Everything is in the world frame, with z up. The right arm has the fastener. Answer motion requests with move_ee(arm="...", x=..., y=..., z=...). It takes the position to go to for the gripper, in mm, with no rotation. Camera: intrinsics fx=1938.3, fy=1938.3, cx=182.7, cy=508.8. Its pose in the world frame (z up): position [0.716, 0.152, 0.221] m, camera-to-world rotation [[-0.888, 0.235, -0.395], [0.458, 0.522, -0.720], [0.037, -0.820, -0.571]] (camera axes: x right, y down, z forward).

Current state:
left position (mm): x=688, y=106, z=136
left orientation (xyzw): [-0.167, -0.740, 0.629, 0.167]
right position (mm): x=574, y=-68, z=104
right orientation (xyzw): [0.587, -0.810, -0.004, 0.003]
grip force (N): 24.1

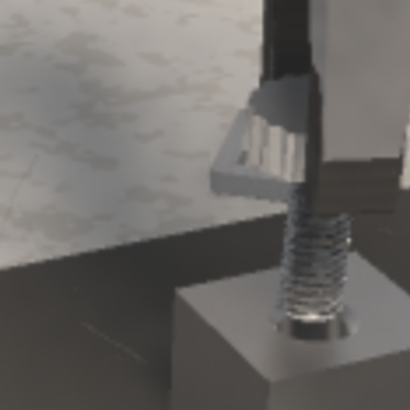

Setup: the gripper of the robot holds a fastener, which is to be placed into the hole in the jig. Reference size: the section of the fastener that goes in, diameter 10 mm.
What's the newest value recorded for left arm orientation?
[-0.167, -0.740, 0.629, 0.167]
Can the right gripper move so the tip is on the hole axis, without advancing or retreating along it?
move_ee(arm="right", x=574, y=-67, z=104)
